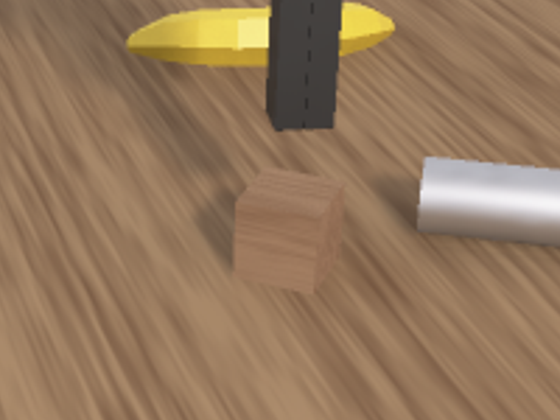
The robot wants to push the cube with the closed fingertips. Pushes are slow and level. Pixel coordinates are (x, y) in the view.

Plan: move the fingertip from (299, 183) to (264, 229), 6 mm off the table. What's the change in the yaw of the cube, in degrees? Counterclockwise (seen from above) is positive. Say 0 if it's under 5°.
26

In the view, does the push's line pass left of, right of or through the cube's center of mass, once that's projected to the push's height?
Left of it

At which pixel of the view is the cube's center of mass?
(289, 229)

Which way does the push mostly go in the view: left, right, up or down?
down
